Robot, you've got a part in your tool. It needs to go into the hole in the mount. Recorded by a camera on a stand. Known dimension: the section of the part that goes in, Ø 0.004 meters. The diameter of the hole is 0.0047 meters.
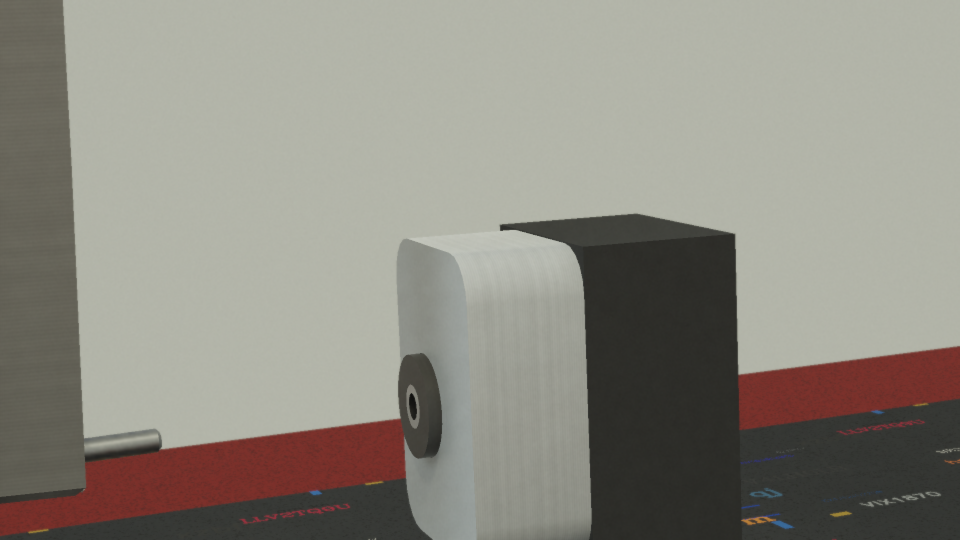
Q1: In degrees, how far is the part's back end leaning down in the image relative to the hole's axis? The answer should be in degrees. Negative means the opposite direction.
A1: 2

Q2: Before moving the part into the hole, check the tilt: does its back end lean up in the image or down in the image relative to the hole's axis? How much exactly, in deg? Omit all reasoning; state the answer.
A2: Down, 2 degrees

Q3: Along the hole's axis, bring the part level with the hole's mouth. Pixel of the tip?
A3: (409, 411)

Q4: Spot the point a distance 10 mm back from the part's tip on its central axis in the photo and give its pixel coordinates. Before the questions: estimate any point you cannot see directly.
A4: (100, 448)

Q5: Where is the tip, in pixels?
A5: (159, 439)

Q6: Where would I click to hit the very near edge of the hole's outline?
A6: (416, 406)

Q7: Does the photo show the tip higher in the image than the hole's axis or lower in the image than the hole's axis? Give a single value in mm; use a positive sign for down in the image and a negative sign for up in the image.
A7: 0.8

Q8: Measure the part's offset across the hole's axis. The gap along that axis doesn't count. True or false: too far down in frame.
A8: True

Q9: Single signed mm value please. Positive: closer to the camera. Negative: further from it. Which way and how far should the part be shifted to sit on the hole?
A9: 2.7

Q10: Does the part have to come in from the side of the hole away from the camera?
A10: Yes

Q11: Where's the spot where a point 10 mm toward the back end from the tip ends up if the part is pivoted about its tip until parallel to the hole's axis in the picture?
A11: (99, 446)

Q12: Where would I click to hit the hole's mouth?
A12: (413, 406)
